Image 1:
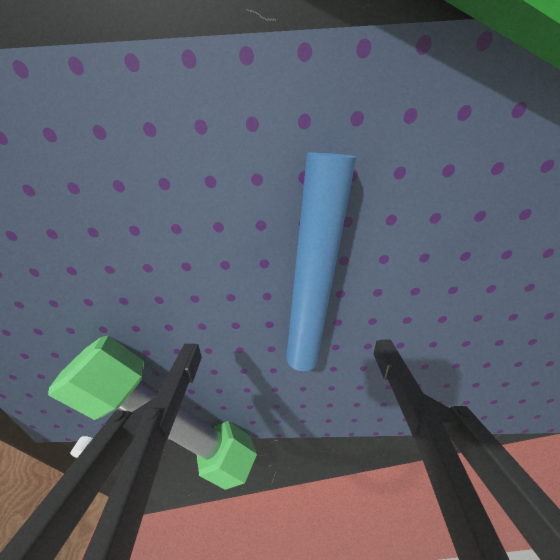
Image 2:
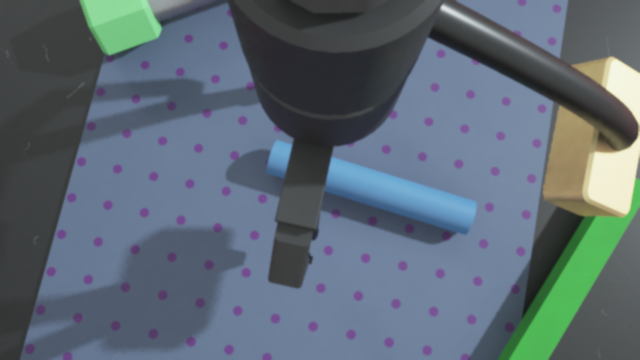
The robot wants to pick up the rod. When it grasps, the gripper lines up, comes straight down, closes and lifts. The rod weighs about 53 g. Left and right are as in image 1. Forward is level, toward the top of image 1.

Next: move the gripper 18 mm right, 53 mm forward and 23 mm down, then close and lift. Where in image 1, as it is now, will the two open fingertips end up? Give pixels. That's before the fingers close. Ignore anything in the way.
(227, 257) and (410, 252)

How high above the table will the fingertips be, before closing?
10 mm

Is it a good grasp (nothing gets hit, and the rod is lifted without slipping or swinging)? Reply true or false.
true
